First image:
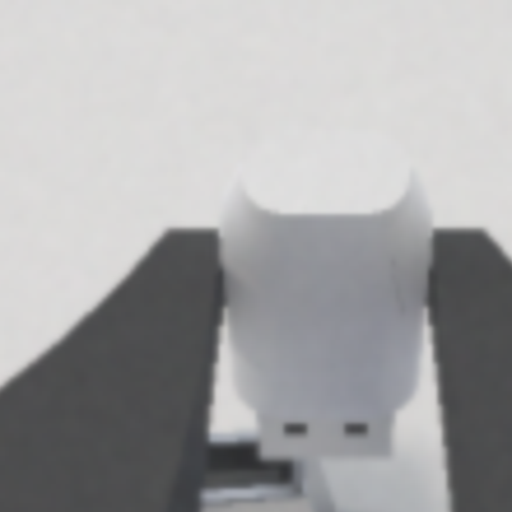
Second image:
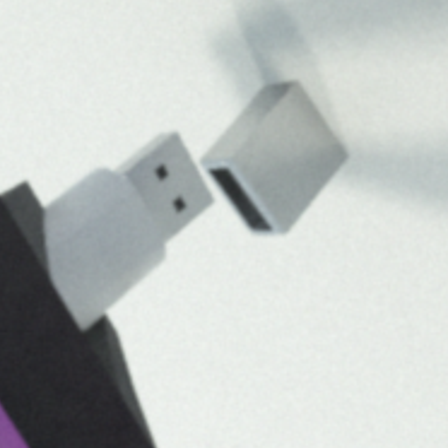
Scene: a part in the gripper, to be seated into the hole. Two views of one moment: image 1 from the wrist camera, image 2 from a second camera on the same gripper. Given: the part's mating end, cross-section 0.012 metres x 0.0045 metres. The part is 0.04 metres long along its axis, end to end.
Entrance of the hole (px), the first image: (227, 465)
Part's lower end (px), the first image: (325, 438)
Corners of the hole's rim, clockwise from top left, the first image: (162, 446), (293, 437), (293, 484), (160, 494)
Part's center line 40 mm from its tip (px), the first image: (325, 171)
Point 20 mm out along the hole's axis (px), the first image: (181, 355)
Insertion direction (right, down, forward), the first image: [0.15, 0.56, 0.81]
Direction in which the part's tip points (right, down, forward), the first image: [0.00, 0.58, 0.82]
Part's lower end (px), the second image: (188, 167)
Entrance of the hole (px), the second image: (240, 199)
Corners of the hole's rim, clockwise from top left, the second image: (206, 168), (228, 166), (274, 230), (252, 230)
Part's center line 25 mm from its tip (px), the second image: (63, 269)
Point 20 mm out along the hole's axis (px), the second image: (159, 296)
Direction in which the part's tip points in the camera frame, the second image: [0.71, -0.57, 0.40]
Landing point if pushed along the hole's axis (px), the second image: (204, 148)
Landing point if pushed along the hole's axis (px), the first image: (332, 458)

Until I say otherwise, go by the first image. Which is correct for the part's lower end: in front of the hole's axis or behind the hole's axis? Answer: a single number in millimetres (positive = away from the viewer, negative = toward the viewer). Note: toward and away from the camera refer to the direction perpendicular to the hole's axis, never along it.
-3.2

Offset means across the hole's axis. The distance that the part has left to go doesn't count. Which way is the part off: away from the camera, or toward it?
toward

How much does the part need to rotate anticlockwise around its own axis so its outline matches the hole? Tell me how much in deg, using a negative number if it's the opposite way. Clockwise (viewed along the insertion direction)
0

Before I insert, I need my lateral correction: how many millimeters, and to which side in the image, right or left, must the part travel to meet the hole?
9.3 mm, left

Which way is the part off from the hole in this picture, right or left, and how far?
Right, 9.3 mm

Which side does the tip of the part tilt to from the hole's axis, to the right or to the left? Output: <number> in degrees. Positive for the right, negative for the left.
-8

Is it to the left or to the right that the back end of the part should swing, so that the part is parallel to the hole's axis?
Left

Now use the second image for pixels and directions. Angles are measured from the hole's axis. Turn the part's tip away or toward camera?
toward

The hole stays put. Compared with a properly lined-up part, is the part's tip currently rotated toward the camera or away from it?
The tip is rotated 3° away from the camera.
